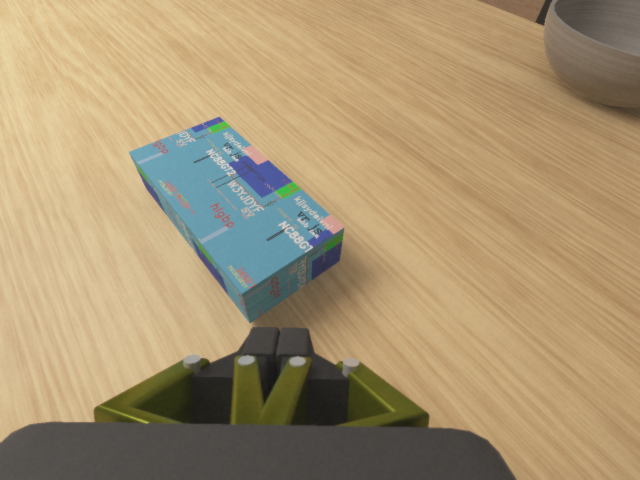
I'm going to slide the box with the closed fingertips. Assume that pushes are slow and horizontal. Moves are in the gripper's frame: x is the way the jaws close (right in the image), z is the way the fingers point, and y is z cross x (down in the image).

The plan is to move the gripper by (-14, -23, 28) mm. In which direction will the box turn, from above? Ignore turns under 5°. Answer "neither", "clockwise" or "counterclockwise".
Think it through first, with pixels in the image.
The push goes from (279, 357) to (252, 270).
In the image, it goes mostly up.
The center of mass is at (232, 205). Projected to the push's height, it's at (230, 197).
The push's line passes through the center of mass.
Pushing up, through the center of mass, slides it with almost no turn.
Answer: neither
